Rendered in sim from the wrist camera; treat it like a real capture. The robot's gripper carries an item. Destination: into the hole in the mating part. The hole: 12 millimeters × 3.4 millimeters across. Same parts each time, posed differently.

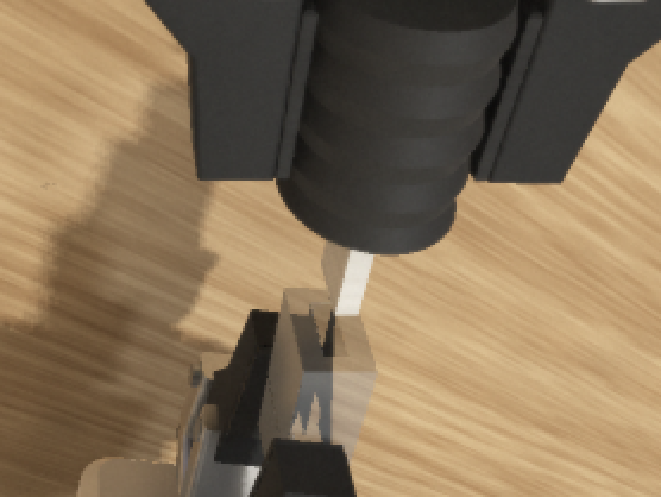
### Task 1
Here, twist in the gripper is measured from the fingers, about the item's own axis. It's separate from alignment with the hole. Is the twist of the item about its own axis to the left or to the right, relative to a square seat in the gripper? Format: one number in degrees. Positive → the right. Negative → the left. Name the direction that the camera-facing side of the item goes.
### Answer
0.0

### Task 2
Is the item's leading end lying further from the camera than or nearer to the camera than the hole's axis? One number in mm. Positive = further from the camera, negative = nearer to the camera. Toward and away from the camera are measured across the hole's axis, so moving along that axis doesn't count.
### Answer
0

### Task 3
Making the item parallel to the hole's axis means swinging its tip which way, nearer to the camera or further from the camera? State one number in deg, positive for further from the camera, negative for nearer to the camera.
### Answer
0.0

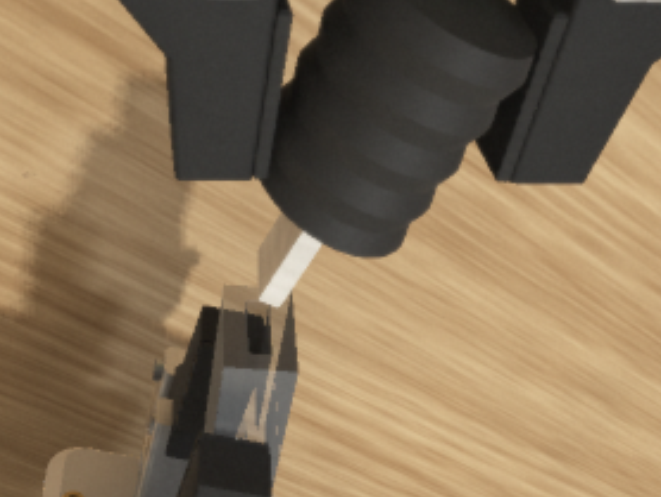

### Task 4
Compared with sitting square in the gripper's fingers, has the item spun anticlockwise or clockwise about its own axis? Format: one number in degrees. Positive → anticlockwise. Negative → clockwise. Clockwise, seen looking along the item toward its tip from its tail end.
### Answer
-7.1
